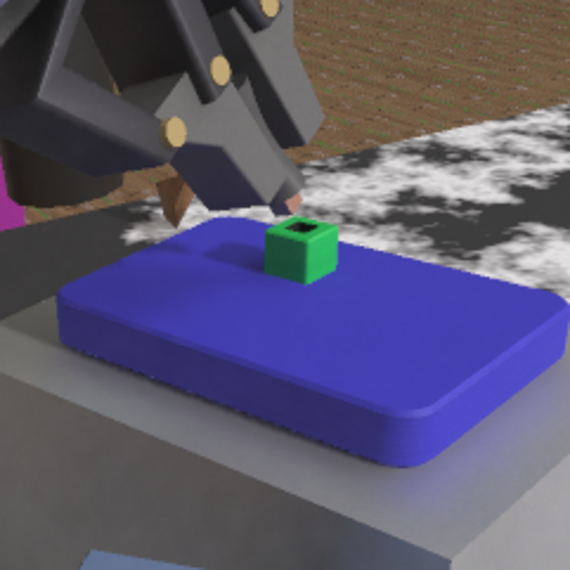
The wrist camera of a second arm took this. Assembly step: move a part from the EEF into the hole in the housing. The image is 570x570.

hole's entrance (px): (301,227)
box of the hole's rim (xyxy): [282, 220, 320, 234]
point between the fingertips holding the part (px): (266,164)
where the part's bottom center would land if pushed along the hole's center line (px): (288,232)
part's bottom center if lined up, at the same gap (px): (302,203)

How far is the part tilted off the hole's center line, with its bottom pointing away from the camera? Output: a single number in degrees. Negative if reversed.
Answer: 14.3

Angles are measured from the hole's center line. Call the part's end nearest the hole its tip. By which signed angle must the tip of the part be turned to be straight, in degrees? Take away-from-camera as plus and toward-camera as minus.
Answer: -14.3°

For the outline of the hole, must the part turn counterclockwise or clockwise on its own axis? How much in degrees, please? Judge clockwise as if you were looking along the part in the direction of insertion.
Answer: Unclear from this view: probably between 22.0° clockwise and 23.0° counterclockwise. A closer look or another angle would help.

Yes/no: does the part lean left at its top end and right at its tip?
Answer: yes

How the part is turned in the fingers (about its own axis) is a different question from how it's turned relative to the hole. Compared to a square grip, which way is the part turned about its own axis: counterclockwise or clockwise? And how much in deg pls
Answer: Can't tell exactly from this view: somewhere between 8.0° clockwise and 37.0° counterclockwise. I'd look again from closer, or from another side.

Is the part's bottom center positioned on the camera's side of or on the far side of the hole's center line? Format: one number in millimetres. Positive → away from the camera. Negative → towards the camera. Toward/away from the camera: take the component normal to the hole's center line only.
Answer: -2.7
